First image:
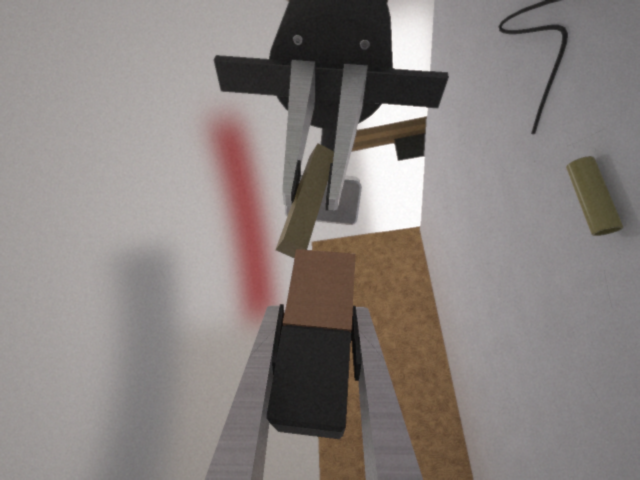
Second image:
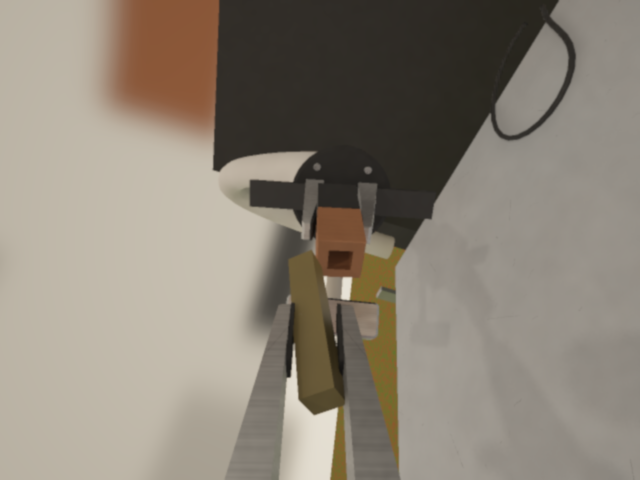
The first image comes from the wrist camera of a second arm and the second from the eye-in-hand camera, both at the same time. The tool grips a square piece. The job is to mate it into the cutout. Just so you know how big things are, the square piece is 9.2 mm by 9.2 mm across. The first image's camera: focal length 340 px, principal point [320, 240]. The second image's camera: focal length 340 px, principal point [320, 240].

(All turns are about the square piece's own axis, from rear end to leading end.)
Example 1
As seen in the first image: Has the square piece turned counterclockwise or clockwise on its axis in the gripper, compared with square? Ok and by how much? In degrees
24° clockwise
